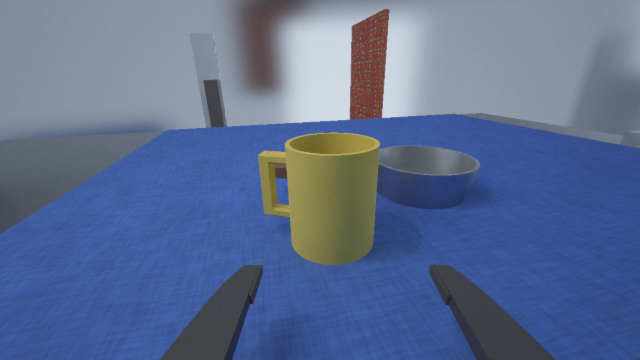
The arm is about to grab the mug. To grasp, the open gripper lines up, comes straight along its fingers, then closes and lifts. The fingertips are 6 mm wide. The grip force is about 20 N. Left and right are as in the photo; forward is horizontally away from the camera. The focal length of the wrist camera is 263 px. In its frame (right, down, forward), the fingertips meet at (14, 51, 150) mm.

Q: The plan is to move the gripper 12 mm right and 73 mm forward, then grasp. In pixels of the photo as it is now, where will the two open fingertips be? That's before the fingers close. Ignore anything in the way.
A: (294, 208) and (409, 207)

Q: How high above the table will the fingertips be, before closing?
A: 39 mm

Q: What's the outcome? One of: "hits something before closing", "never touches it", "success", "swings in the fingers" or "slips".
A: hits something before closing

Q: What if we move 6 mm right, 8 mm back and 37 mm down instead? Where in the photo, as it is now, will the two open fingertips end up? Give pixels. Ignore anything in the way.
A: (276, 327) and (436, 328)

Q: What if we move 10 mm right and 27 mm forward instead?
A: (285, 240) and (427, 239)

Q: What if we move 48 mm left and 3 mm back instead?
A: (178, 272) and (345, 272)

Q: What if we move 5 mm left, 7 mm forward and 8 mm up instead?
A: (254, 249) and (416, 248)

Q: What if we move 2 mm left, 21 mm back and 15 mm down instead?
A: (254, 318) and (438, 319)

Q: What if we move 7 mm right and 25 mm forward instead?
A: (280, 242) and (424, 241)

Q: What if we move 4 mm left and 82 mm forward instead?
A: (277, 203) and (387, 203)

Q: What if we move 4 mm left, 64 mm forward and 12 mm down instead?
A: (275, 226) and (391, 226)
